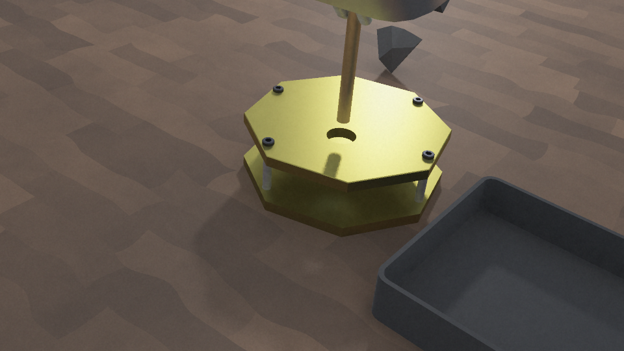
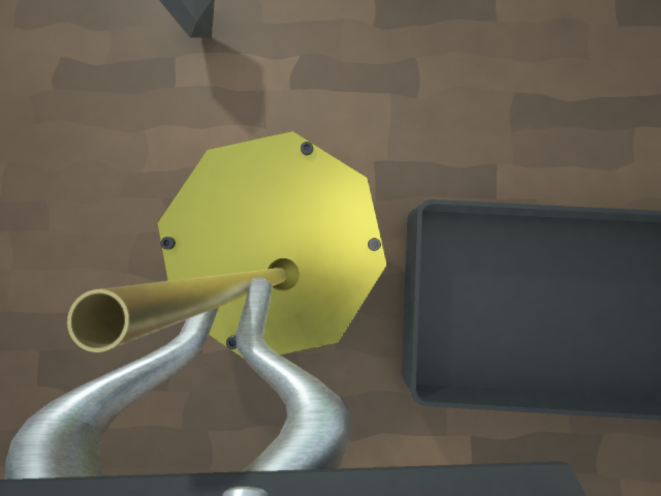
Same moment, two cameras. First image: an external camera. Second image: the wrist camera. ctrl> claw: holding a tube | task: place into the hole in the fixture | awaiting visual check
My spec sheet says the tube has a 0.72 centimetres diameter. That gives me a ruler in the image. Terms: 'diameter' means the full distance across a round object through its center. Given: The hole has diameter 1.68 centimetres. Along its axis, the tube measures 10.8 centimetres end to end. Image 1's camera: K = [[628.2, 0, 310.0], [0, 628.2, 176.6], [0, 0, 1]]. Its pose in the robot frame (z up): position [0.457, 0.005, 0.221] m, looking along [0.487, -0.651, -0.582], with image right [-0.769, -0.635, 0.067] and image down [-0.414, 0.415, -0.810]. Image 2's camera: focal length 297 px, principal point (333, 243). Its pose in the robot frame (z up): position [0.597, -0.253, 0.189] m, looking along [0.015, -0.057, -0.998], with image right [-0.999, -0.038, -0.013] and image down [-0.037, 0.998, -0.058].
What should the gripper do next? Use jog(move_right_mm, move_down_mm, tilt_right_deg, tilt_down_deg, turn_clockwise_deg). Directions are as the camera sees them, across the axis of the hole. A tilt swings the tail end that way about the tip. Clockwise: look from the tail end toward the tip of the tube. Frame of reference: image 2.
jog(0.0, 0.0, 0, 0, 0)
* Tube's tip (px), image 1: (343, 120)
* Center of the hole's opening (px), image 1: (341, 135)
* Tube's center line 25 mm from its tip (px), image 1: (347, 79)
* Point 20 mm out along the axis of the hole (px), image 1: (344, 104)
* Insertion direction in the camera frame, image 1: [-0.07, 0.81, 0.58]
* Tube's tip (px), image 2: (279, 275)
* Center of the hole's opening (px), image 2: (282, 274)
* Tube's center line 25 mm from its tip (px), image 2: (266, 278)
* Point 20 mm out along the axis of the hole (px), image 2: (274, 276)
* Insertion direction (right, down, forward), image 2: [0.01, 0.06, 1.00]
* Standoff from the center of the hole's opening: 9.9 mm
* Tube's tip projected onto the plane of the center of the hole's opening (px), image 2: (282, 274)
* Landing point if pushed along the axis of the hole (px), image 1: (341, 135)
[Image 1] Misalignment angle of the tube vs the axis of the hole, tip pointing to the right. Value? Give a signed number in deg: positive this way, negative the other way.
0
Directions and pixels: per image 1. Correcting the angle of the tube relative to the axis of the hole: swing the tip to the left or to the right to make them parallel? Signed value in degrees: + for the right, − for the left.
0
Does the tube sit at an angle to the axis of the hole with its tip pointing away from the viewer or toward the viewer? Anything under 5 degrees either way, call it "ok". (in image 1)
ok
